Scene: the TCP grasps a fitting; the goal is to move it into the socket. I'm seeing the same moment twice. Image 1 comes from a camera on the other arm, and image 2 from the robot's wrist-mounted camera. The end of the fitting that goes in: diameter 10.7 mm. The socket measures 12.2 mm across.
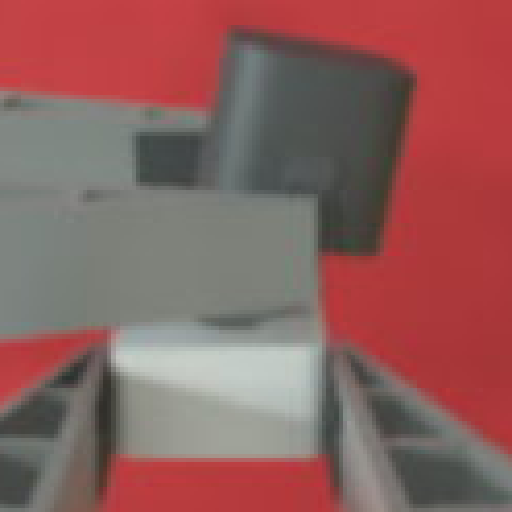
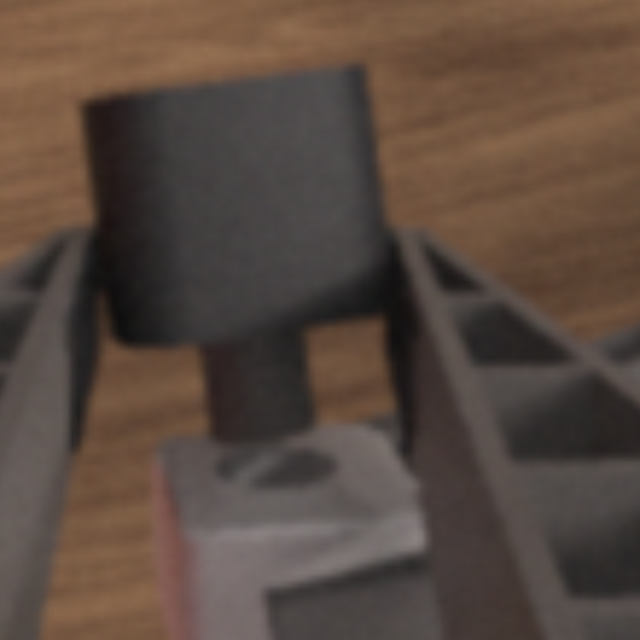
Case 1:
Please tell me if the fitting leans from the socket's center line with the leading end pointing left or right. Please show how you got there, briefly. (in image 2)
Leading end at [264, 433]
30 mm back along its center line: [225, 132]
If it were straight, that would be at [257, 135]
The difference has a component of 32.8 px left
At about 10.34 px/mm, that's 32.8 / 10.34 = 3.2 mm
Its tail end leans asin(3.2 / 30) = 6° that way, so its leading end points right
Final answer: right
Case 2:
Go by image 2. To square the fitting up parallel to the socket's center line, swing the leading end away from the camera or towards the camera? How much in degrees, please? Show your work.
If it were straight, the fitting would be seen about 71° from end-on
It's seen about 81° from end-on
Its tail end leans 81 - 71 = 10° away from the camera, so its leading end points towards the camera
Final answer: away, 10°
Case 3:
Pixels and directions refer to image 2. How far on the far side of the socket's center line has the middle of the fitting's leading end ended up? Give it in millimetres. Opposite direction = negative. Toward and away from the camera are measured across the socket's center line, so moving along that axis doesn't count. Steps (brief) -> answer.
Image 2: leading end at [264, 433], socket at [276, 466]
Image 1: leading end at [267, 299], socket at [235, 313]
Let g be the gap along the axis, d the offset away from image 2's camera, and s the offset to the right in image 2
s ≈ -1.2 mm
In image 2 it looks 3.3 mm out along the axis: 0.94 g + 0.34 d = 3.3
In image 1 it looks 4.3 mm across the axis (right is positive): 0.99 d - 0.14 s = 4.3
Solving: g = 2.0 mm, d = 4.2 mm
Final answer: 4.2
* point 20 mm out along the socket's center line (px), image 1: [236, 173]
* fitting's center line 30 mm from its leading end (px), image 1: [311, 84]
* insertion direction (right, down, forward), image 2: [0.02, 0.99, 0.11]
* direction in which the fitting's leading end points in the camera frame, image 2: [0.13, 0.99, -0.06]
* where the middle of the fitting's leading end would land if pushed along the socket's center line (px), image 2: [264, 452]
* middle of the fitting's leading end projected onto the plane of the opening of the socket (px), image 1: [266, 312]
